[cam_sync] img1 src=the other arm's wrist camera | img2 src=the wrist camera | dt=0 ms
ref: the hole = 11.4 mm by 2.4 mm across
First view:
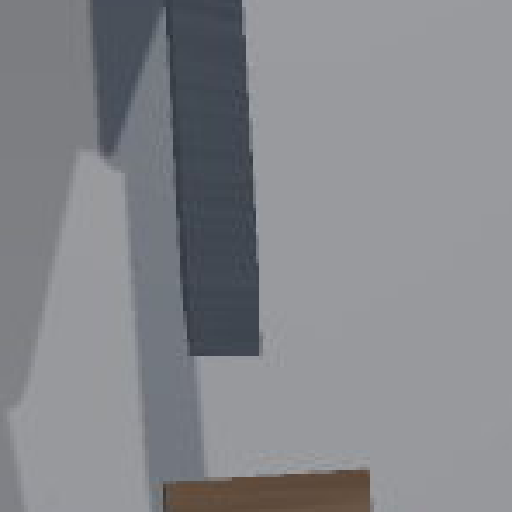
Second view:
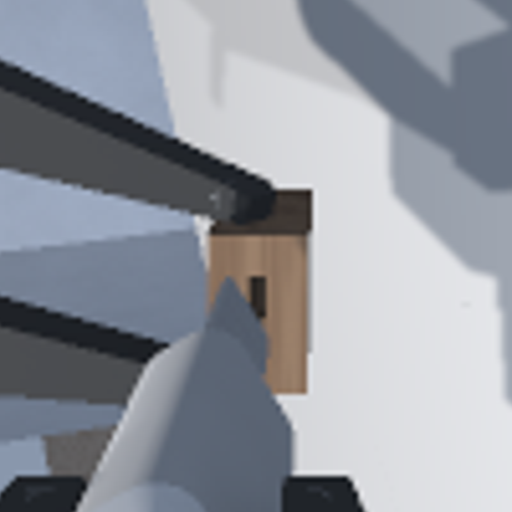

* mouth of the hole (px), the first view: (262, 476)
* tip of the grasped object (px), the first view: (225, 355)
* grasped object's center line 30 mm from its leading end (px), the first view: (210, 105)
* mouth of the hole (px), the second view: (256, 315)
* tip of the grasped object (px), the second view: (247, 306)
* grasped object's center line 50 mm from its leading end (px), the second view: (228, 377)
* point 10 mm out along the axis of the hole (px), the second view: (253, 326)
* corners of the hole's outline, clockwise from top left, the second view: (248, 275), (265, 275), (264, 354), (248, 354)
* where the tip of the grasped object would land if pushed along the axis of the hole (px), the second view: (251, 290)
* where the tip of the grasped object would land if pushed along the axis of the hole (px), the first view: (232, 478)
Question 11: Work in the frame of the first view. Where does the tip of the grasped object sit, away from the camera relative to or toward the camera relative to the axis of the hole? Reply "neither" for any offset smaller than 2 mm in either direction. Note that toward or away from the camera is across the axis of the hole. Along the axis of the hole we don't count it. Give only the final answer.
neither
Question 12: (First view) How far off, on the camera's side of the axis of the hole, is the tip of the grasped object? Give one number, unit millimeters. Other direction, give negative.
1.0
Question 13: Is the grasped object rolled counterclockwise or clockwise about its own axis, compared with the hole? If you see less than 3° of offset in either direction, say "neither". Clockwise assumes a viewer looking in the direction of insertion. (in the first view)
counterclockwise
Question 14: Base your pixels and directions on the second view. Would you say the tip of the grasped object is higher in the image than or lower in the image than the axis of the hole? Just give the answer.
higher
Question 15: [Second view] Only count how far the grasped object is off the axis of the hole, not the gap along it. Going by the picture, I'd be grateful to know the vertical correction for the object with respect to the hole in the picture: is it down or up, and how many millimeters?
Down, 3.5 mm
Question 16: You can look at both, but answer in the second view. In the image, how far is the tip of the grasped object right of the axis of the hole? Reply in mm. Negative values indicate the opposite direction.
-0.7
